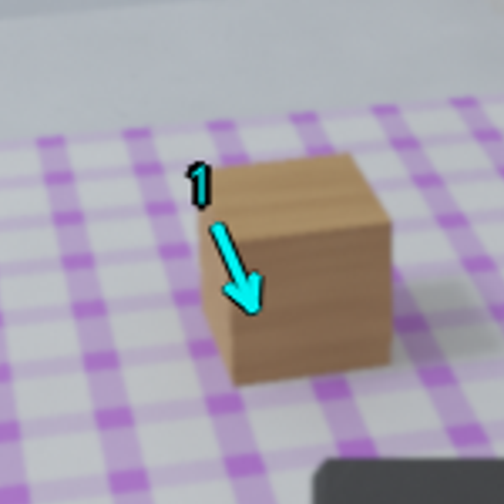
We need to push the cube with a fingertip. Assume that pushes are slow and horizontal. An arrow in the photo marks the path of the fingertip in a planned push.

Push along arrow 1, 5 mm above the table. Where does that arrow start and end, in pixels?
From (217, 228) to (253, 307)

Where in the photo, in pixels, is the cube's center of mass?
(292, 267)

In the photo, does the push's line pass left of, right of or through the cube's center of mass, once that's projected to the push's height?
Left of it

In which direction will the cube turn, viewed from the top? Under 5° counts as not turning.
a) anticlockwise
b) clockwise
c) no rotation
a
